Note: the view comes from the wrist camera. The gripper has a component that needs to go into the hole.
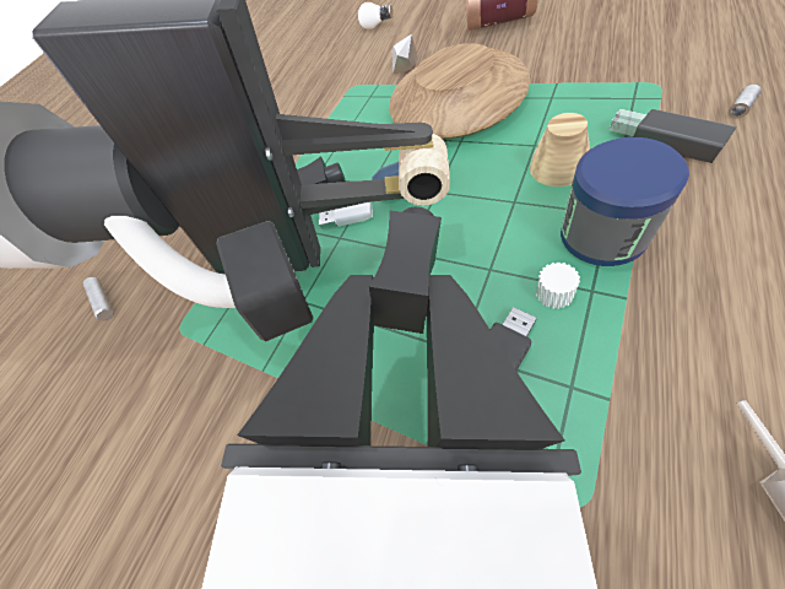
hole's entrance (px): x=424, y=186
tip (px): x=418, y=219
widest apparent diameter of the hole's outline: 35 px
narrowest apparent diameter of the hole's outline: 27 px
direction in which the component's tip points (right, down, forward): [0.19, -0.84, 0.51]
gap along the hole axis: 24.7 mm
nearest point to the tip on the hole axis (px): x=426, y=227
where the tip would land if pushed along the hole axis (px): x=416, y=178

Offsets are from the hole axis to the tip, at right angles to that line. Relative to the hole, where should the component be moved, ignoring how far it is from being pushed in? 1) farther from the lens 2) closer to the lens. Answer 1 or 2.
1

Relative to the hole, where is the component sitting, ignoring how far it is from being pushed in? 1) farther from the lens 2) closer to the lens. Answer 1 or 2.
2

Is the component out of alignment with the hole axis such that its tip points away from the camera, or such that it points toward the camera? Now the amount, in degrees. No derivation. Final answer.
1 degree away
